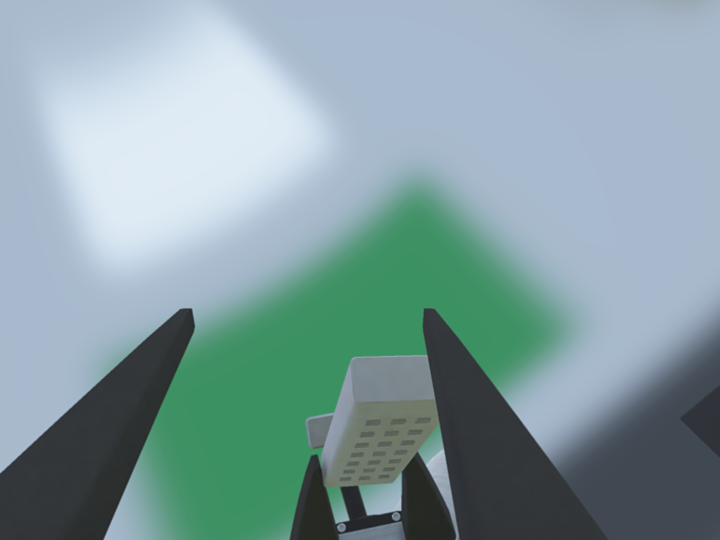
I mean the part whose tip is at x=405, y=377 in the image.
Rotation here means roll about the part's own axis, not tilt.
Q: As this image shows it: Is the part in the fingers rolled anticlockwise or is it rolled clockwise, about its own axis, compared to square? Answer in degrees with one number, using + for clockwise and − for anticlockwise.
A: 5
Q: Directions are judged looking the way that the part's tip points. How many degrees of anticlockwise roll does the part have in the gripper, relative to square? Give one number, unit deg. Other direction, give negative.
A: 5
